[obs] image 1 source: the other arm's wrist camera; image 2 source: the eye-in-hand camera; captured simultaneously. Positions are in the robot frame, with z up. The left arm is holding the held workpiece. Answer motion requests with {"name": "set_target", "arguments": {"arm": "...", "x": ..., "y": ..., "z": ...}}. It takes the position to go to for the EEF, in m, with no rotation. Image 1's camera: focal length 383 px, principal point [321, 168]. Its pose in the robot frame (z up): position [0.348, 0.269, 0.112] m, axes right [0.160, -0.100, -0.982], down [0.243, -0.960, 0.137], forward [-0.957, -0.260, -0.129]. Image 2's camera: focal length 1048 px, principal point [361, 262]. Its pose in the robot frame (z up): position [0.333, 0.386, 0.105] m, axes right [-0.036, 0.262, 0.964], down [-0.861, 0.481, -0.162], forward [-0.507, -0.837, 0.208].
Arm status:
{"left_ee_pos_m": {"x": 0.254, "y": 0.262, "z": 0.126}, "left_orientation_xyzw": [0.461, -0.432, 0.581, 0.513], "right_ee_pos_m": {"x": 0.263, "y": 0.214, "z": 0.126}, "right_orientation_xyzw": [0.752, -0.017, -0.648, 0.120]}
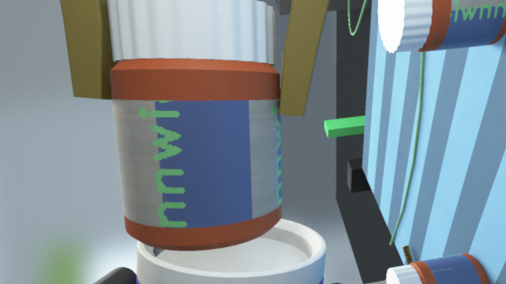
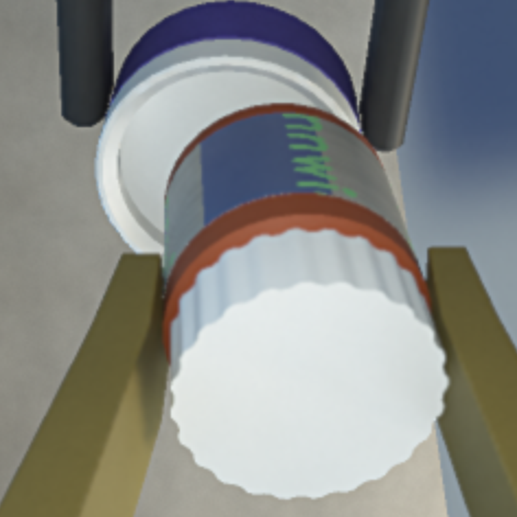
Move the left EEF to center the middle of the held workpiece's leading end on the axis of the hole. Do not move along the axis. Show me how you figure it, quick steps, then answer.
Now at {"x": 0.254, "y": 0.262, "z": 0.126}
Move by {"x": 0.003, "y": -0.001, "z": -0.007}
x: 0.254 + 0.003 = 0.257
y: 0.262 - 0.001 = 0.261
z: 0.126 - 0.007 = 0.119
=> {"name": "set_target", "arguments": {"arm": "left", "x": 0.257, "y": 0.261, "z": 0.119}}
